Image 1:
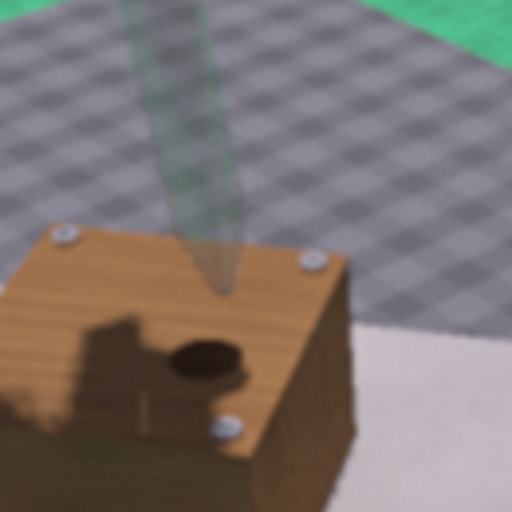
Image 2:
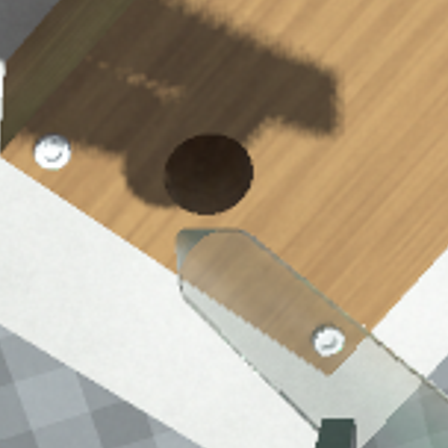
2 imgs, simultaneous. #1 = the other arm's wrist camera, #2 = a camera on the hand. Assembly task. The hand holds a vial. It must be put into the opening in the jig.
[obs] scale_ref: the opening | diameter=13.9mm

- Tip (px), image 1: (225,293)
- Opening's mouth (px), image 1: (205,358)
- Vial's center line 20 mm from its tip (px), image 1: (198,175)
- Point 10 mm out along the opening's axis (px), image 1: (199,310)
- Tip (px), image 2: (185,238)
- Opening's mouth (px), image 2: (209,174)
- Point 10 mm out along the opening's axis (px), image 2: (216,201)
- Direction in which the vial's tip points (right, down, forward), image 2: [-0.59, -0.31, 0.75]
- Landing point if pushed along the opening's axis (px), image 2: (175,195)
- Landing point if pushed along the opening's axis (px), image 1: (233,367)

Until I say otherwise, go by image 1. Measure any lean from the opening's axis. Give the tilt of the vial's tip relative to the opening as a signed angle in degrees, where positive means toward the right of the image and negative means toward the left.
+6°

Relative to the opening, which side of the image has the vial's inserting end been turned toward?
Right

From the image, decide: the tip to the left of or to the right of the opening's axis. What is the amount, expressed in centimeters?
0.48 cm right

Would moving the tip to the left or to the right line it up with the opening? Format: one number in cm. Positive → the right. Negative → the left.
-0.48

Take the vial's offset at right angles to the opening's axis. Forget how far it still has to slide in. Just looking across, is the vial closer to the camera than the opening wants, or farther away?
closer

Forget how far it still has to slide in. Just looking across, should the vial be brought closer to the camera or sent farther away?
farther away

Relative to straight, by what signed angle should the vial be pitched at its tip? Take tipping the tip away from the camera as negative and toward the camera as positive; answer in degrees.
-19°

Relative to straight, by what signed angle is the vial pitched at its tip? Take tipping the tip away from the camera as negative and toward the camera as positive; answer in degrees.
+19°

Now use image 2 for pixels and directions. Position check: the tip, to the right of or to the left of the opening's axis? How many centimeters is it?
0.57 cm left

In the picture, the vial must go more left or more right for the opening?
More right
